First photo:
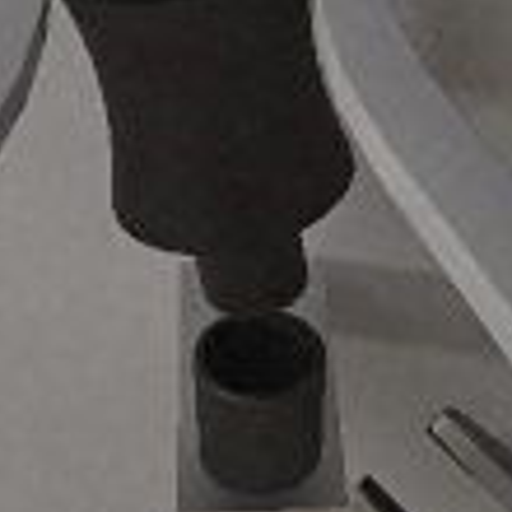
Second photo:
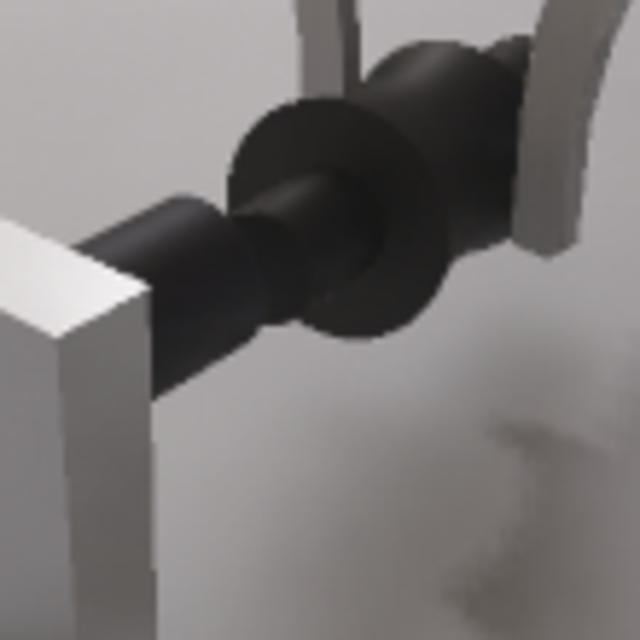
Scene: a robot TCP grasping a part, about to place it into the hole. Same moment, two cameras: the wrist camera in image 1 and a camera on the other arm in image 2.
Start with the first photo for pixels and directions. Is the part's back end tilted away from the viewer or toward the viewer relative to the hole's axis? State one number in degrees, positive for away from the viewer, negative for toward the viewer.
5

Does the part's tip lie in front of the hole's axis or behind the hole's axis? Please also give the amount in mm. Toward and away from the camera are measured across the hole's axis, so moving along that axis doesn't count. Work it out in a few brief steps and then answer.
The first photo: tip at (256, 285), hole at (259, 352)
The second photo: tip at (259, 269), hole at (206, 272)
Let g be the gap along the axis, d the offset away from the first photo's camera, and s the offset to the right in the first photo
s ≈ -0.3 mm
In the first photo it looks 8.3 mm out along the axis: 0.68 g + 0.73 d = 8.3
In the second photo it looks 5.0 mm out along the axis: 0.77 g - 0.4 d + 0.5 s = 5.0
Solving: g = 8.5 mm, d = 3.5 mm
Final answer: behind, 3.5 mm

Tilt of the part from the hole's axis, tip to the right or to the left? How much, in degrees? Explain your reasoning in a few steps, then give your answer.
Tip at (256, 285)
30 mm back along its center line: (210, 81)
If it were straight, that would be at (254, 91)
The difference has a component of 44.2 px to the left
At about 9.03 px/mm, that's 44.2 / 9.03 = 4.9 mm
Its back end leans asin(4.9 / 30) = 9° that way, so its tip points to the right
Final answer: right, 9°
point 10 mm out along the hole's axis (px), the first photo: (259, 296)
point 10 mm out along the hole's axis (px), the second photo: (270, 236)
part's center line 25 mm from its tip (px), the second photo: (368, 199)
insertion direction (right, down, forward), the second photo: [-0.73, 0.40, -0.55]
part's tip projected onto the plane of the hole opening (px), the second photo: (205, 300)
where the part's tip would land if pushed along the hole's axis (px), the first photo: (257, 333)

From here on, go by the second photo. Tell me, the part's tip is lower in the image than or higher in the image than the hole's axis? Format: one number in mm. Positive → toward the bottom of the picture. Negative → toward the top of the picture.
2.4

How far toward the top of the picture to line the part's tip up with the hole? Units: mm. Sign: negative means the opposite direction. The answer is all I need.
2.4

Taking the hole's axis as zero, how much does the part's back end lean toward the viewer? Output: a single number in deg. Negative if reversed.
-11

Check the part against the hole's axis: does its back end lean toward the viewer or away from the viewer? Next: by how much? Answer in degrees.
away, 11°
